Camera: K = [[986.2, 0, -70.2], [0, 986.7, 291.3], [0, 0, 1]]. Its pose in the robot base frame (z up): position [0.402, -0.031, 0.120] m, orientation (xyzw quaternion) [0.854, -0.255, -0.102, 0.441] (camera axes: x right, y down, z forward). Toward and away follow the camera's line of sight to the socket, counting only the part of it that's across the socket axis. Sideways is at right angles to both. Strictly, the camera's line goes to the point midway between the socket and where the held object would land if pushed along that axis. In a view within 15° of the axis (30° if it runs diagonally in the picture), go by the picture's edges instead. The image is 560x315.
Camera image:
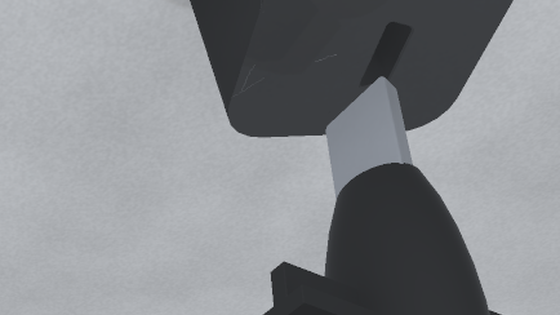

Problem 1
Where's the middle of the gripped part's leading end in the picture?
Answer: [362, 106]

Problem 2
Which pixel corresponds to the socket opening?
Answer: [387, 55]

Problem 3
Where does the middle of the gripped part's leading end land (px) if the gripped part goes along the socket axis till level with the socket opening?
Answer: [341, 58]

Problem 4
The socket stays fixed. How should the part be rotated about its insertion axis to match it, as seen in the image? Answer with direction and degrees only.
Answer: counterclockwise 22 degrees

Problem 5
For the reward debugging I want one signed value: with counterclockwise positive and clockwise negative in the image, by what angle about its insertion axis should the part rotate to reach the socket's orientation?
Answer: 22°

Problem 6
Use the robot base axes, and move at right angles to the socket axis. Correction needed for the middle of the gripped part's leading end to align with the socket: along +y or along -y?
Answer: -y

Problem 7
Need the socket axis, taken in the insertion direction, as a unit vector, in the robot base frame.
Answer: [0.00, 0.00, -1.00]

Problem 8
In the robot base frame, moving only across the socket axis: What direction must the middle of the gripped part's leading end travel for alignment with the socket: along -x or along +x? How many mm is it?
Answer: 5 mm +x

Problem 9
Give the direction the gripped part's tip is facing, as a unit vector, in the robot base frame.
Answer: [0.15, -0.08, -0.98]

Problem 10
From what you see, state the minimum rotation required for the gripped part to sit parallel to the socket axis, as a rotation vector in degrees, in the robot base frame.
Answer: [5, 9, 0]
